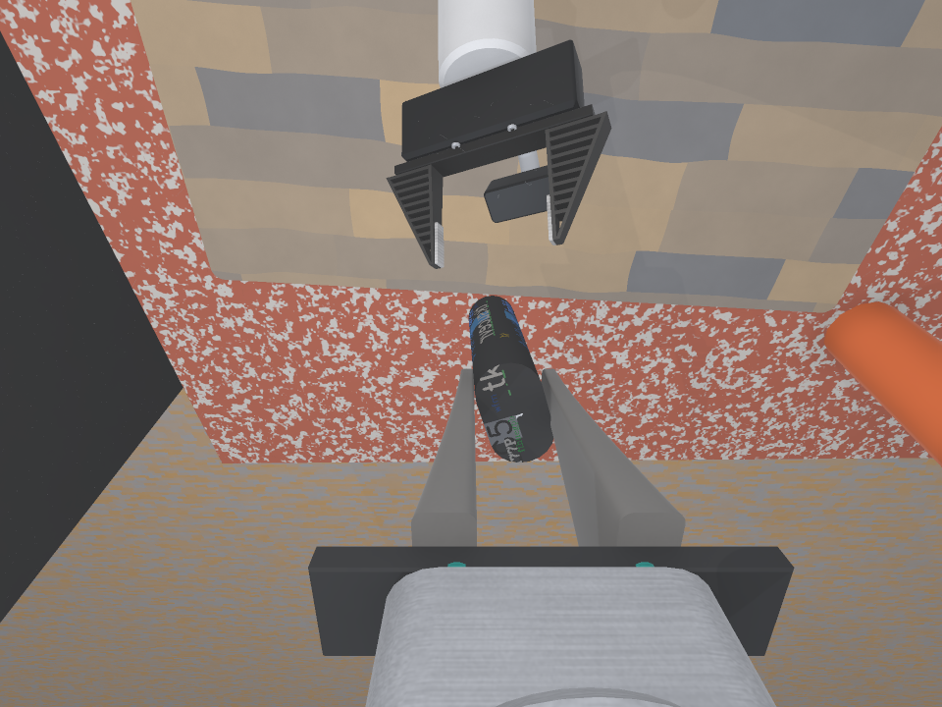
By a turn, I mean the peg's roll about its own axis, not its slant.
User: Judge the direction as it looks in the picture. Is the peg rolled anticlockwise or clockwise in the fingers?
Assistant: Anticlockwise
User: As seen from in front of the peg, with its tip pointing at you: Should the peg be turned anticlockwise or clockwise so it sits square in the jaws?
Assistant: Anticlockwise
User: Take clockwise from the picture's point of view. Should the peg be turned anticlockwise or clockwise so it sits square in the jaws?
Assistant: Clockwise
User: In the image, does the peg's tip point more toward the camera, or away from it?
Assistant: Away
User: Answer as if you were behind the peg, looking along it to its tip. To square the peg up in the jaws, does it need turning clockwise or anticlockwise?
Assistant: Clockwise
